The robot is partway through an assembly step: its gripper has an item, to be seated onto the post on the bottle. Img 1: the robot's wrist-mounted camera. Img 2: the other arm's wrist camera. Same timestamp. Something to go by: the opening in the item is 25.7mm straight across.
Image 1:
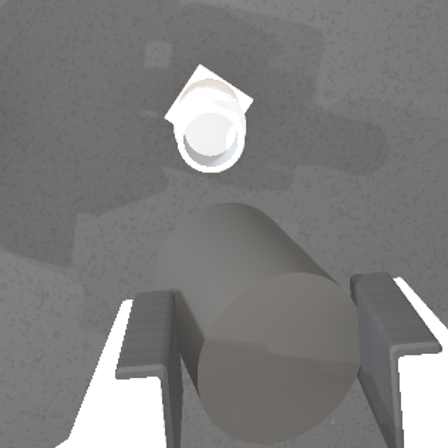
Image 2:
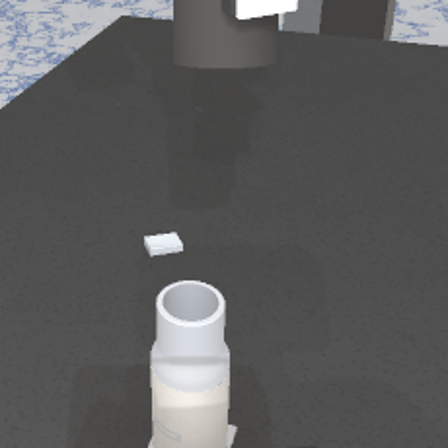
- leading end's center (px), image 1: (222, 270)
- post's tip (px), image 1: (210, 139)
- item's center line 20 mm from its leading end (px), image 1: (257, 321)
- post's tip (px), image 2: (190, 301)
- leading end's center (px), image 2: (224, 63)
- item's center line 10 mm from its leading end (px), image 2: (225, 29)
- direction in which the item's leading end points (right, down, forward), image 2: [0.03, 0.98, 0.22]
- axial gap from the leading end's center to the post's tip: 89.2 mm
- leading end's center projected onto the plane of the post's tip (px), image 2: (218, 294)
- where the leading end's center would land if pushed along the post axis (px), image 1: (214, 169)
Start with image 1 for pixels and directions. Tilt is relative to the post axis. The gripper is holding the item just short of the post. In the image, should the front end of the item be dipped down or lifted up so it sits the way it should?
down
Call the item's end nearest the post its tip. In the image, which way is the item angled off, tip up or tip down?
Tip up
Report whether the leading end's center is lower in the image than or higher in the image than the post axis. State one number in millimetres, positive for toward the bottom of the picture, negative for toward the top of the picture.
10.5
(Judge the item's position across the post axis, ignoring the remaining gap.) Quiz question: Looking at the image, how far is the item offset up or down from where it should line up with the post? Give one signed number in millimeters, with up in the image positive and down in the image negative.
-10.5 mm
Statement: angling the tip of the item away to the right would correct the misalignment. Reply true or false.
true
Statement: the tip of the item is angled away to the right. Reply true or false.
false
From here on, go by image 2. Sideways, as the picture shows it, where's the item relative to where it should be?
Too far right
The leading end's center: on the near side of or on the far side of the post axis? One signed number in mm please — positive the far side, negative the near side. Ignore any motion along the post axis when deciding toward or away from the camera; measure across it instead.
4.5
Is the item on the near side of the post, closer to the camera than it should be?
No
